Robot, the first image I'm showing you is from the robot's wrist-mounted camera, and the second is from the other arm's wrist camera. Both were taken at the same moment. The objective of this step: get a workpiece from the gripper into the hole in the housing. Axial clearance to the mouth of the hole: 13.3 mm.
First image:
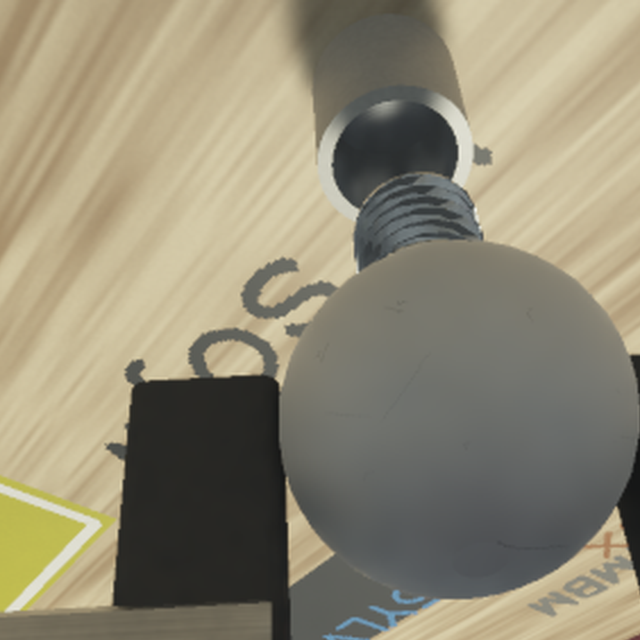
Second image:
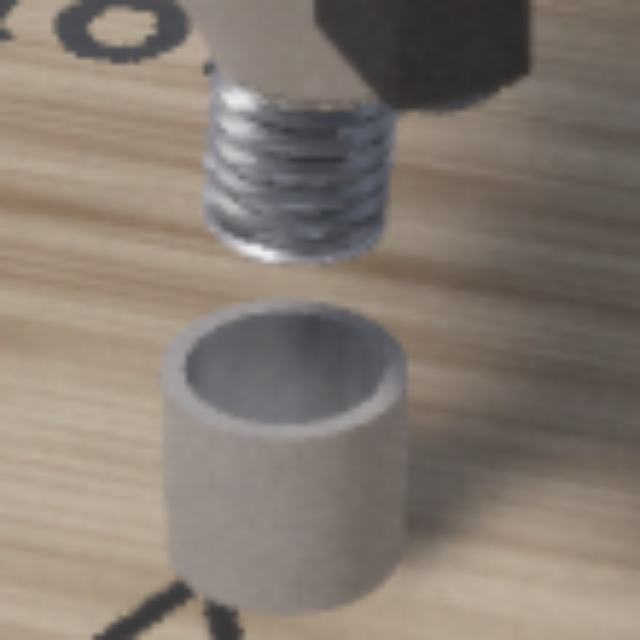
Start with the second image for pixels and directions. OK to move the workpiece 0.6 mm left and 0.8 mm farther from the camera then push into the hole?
Not yet. Tilt the workpiece's rear end 5° left, pivoting on its leading end. Then make that move, and slide it straight in.
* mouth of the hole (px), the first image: (395, 162)
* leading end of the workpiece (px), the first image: (414, 228)
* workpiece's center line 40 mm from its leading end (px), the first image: (466, 491)
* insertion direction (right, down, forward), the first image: [-0.04, -0.82, 0.57]
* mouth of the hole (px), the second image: (285, 367)
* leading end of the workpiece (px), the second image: (293, 223)
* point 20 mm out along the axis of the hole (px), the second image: (284, 139)
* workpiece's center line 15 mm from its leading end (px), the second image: (310, 41)
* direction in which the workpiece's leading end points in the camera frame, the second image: [-0.12, 0.83, 0.54]
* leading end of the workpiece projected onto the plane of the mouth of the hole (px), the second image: (293, 372)
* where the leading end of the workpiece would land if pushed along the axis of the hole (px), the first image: (403, 159)
